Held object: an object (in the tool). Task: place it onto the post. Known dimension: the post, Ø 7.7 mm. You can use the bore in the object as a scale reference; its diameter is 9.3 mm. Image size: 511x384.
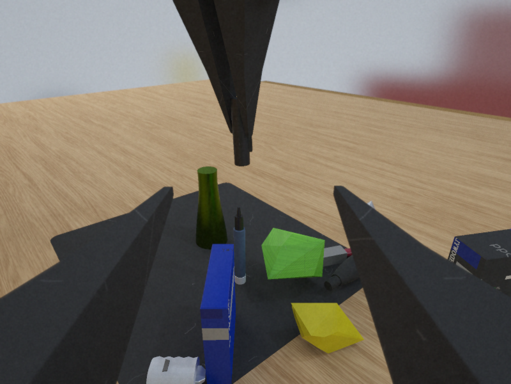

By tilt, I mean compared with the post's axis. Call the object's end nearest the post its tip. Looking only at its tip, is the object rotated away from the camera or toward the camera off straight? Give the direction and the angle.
Toward the camera, 4°
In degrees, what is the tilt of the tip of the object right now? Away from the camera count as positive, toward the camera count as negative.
-4°
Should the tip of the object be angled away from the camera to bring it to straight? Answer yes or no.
yes
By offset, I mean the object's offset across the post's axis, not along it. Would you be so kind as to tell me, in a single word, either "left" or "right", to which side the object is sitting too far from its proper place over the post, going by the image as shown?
right
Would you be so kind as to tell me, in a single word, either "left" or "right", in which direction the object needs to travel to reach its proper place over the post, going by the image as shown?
left
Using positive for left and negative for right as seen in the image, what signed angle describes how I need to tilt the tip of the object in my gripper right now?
2°
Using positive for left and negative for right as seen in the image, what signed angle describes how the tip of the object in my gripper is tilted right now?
-2°
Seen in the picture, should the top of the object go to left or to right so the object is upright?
right
